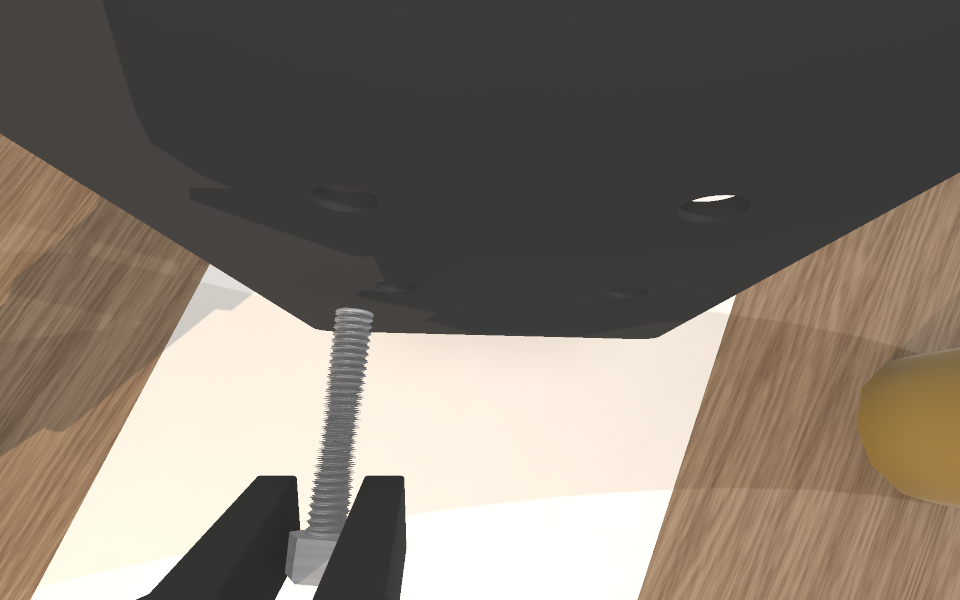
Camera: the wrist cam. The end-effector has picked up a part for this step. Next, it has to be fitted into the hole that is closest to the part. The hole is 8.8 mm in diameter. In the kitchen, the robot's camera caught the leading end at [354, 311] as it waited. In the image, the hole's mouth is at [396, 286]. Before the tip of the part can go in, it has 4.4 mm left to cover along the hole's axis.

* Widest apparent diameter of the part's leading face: 38 px
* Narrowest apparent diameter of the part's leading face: 7 px
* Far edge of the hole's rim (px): [395, 291]
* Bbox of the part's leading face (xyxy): [336, 307, 373, 315]
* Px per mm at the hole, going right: 5.0
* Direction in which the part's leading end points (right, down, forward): [0.07, -0.97, 0.23]
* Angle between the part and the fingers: 66 deg
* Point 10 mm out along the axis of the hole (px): [393, 335]
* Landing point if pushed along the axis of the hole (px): [356, 291]
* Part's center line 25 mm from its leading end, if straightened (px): [345, 434]
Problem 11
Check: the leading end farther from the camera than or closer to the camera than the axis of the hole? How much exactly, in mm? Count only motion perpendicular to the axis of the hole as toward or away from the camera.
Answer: 6.3 mm farther
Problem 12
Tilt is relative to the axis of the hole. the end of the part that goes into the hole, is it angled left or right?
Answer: right
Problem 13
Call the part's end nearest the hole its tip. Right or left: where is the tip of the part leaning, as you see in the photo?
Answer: right
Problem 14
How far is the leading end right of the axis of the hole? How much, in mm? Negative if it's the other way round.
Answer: -8.0
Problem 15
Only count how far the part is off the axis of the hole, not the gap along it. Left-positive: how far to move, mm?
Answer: -8.0 mm
